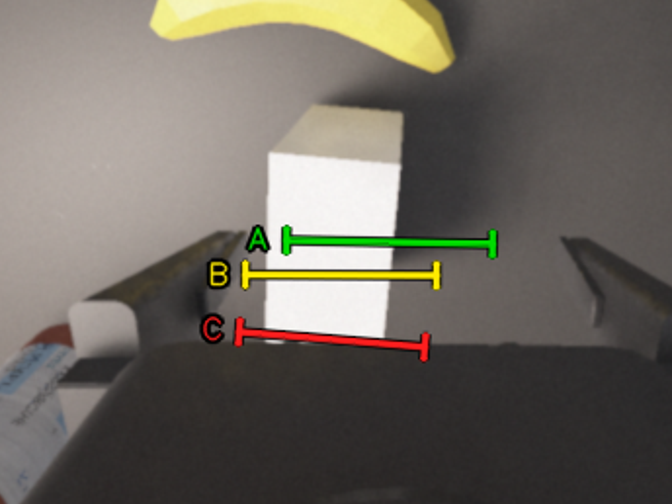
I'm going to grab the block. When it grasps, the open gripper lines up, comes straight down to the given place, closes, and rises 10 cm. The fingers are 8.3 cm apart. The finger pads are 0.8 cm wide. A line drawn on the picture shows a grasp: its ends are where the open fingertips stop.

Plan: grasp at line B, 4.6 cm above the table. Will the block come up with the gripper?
Yes
